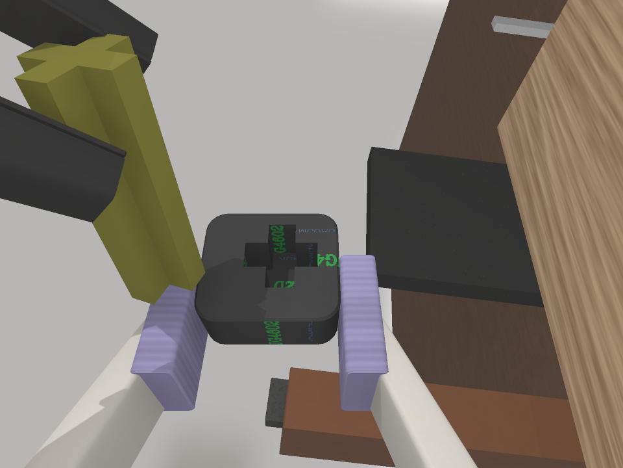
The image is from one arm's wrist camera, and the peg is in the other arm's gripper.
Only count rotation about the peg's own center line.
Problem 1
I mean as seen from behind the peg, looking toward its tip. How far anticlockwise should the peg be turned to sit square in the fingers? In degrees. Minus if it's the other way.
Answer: +20
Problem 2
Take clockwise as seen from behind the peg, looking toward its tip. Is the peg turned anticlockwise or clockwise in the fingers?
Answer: clockwise
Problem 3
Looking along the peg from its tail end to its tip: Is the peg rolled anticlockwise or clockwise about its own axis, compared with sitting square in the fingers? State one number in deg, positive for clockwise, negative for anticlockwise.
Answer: +20
